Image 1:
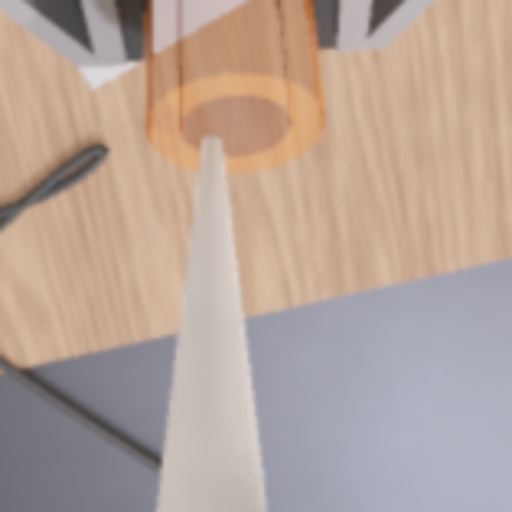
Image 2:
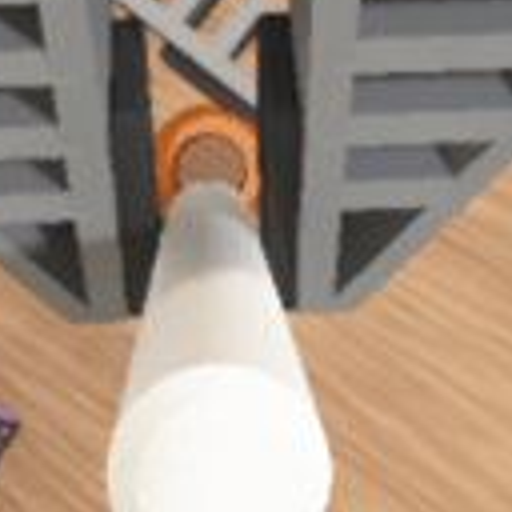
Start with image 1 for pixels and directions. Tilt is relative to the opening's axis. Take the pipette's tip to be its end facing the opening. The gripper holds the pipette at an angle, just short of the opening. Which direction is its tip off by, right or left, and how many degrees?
Right, 2 degrees
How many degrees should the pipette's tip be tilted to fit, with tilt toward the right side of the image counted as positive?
-2°
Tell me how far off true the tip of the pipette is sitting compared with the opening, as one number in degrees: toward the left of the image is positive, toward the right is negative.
-2°
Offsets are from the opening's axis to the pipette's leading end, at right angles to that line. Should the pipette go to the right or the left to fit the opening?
It should go to the right.
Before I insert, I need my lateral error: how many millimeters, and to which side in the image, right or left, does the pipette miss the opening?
2 mm, left
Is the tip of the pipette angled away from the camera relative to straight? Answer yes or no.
no
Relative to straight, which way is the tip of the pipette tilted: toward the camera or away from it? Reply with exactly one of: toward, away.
toward
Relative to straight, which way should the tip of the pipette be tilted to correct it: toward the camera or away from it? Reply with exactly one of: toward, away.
away
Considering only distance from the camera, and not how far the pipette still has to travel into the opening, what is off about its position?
It is too far from the camera
